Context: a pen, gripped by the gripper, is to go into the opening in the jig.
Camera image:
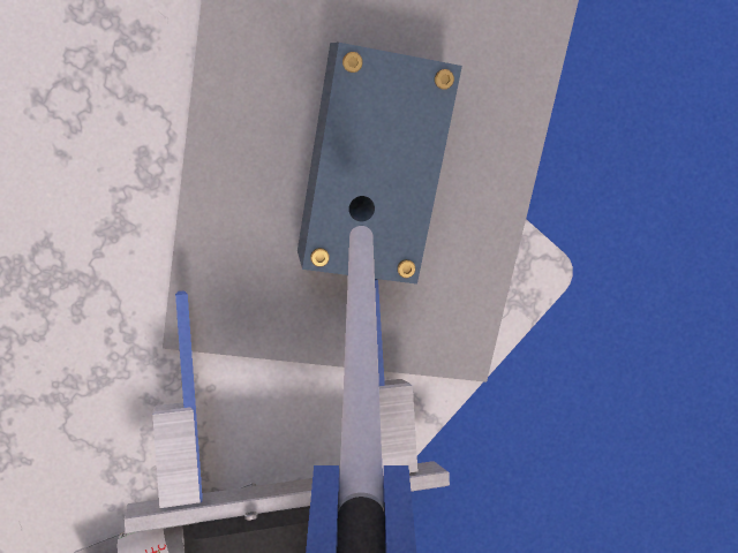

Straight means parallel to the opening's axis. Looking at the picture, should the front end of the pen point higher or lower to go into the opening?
lower

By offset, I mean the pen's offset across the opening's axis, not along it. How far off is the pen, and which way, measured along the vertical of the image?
0.9 mm toward the bottom

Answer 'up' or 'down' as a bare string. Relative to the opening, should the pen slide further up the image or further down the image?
up

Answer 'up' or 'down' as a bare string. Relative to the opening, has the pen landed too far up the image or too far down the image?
down

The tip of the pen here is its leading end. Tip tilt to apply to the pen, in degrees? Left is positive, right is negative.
+9°

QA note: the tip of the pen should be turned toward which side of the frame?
Left

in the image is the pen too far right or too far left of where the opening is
too far left

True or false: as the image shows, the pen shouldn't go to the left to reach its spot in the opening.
True
